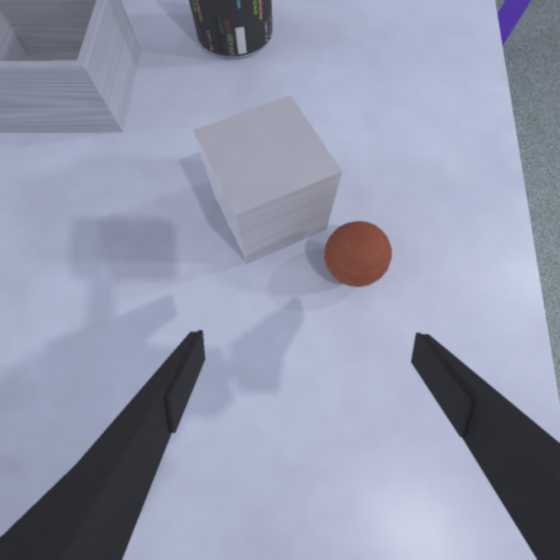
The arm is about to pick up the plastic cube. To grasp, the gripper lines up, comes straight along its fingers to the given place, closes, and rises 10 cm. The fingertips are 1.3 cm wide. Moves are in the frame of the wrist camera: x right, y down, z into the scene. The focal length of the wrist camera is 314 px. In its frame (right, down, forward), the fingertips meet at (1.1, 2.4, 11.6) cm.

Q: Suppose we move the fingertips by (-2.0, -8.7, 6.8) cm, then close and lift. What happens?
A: A finger hits the plastic cube on the way in.

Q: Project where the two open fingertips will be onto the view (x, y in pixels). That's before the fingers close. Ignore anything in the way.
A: (198, 173) and (329, 174)

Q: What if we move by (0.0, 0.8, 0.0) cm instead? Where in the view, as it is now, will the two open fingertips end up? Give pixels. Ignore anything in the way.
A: (204, 365) and (412, 367)

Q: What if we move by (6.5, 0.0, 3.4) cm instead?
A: (357, 329) and (518, 331)

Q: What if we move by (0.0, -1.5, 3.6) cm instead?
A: (221, 299) and (380, 300)

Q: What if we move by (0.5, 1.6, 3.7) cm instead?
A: (232, 361) and (390, 363)

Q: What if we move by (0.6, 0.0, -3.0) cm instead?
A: (200, 366) and (481, 370)

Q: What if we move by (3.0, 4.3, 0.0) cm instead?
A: (284, 461) and (493, 464)

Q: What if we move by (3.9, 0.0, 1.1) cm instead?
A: (307, 338) and (497, 341)
